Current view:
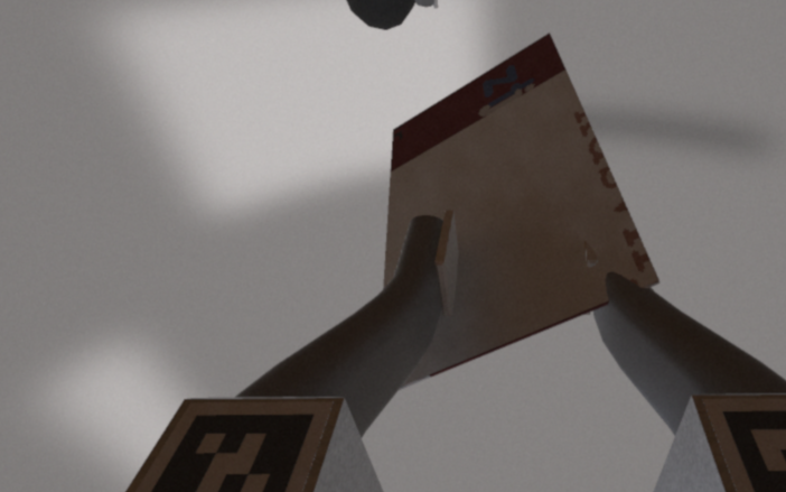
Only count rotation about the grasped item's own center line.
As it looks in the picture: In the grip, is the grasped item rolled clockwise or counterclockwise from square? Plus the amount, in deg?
Counterclockwise, 28.5°
